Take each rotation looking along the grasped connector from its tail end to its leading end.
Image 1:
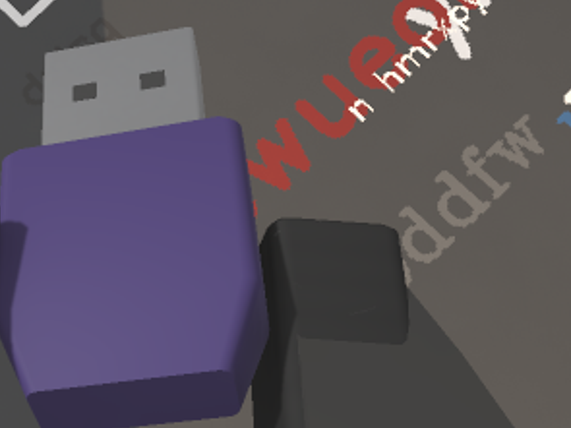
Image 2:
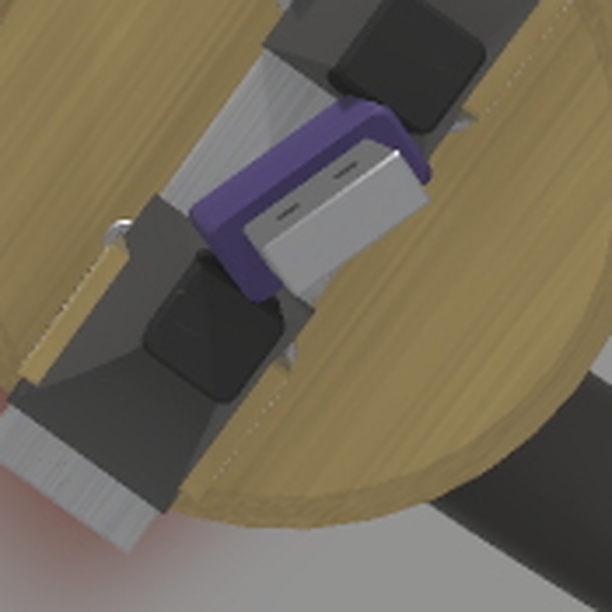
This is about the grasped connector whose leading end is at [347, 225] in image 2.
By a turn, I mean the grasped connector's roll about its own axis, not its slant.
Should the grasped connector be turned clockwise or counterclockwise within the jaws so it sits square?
Clockwise
